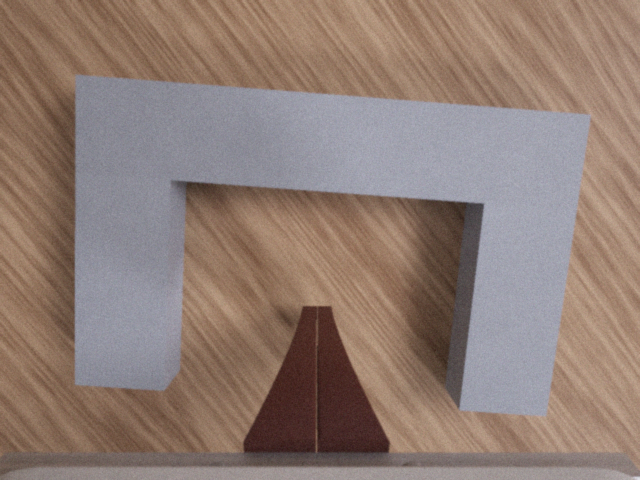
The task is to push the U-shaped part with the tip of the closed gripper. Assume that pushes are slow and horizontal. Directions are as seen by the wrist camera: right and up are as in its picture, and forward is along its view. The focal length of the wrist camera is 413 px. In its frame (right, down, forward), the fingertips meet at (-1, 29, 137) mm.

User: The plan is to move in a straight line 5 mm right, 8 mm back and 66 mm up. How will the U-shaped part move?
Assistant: It slides along with almost no turn.
